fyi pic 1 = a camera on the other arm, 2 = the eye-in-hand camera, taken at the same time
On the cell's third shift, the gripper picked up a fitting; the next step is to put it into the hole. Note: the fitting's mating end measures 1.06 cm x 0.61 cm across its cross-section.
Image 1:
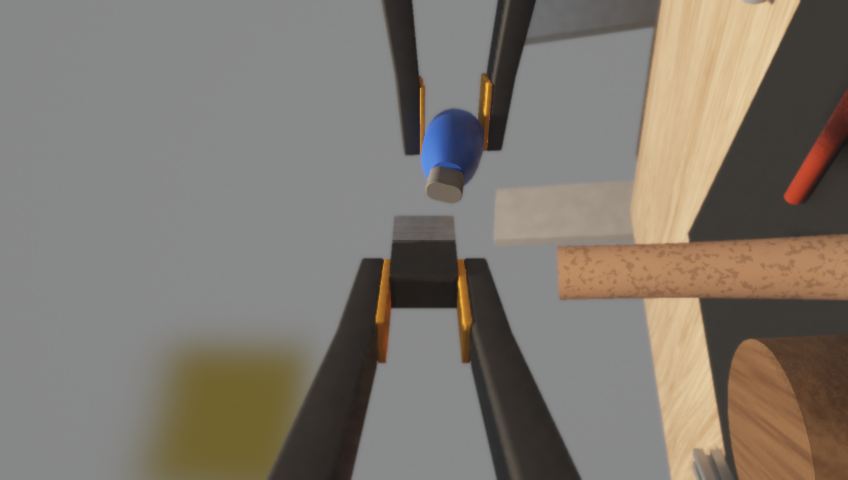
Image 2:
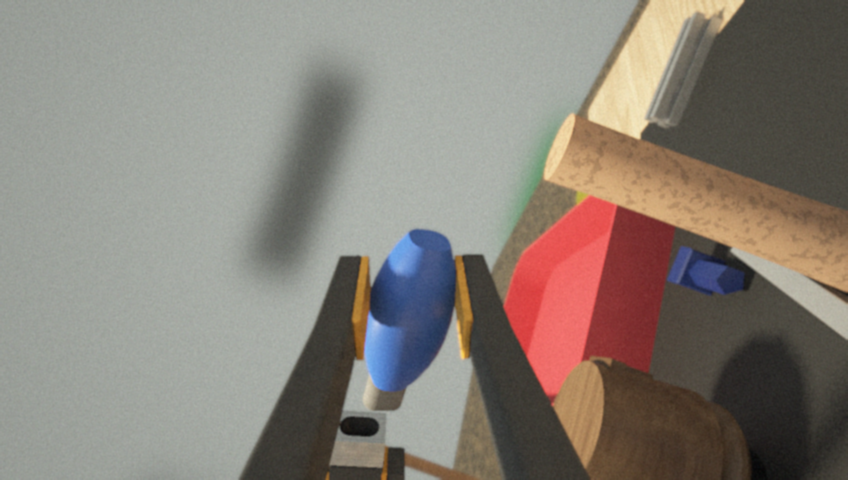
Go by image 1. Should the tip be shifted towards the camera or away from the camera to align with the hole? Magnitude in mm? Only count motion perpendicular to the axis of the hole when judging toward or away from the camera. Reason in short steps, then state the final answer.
Image 1: tip at (443,193), hole at (423,232)
Image 2: tip at (381,402), hole at (359,426)
Let g be the gap along the axis, d the offset away from image 1's camera, and s the offset to the right in image 1
s ≈ 5.7 mm
In image 1 it looks 11.0 mm out along the axis: 0.59 g - 0.81 d + 0.03 s = 11.0
In image 2 it looks 6.2 mm out along the axis: 0.64 g + 0.77 d - 0.05 s = 6.2
Solving: g = 14.0 mm, d = -3.2 mm
=> 3.2 mm away

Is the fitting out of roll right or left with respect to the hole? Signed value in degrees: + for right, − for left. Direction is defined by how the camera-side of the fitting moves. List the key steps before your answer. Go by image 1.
Across its tip, its midline runs from (426,189) to (460,197)
Matched to the hole, that would run from (426,191) to (461,194)
So it's rolled about 11° right
=> 11

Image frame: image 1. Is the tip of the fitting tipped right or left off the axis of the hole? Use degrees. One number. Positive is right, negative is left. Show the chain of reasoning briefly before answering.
Tip at (443,193)
50 mm back along its center line: (457,123)
If it were straight, that would be at (439,120)
The difference has a component of 18.2 px right
At about 2.74 px/mm, that's 18.2 / 2.74 = 6.6 mm
Its tail end leans asin(6.6 / 50) = 8° that way, so its tip points left
=> -8

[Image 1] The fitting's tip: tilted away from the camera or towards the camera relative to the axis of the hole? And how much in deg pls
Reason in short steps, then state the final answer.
Tip at (443,193)
50 mm back along its center line: (457,123)
If it were straight, that would be at (439,120)
The difference has a component of 2.6 px away from the camera
At about 2.59 px/mm, that's 2.6 / 2.59 = 1.0 mm
Its tail end leans asin(1.0 / 50) = 1° that way, so its tip points towards the camera
=> 1 degree towards

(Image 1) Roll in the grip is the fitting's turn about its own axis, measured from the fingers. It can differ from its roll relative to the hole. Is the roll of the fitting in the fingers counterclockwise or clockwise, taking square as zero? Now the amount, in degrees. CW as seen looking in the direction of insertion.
11 degrees counterclockwise
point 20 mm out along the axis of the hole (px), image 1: (423,192)
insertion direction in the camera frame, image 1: [0.00, 0.60, -0.80]
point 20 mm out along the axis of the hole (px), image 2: (363,375)
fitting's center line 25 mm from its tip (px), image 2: (403,331)
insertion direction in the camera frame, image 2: [-0.12, 0.87, 0.49]
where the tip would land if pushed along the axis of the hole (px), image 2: (378,437)
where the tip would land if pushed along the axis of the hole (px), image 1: (445,221)
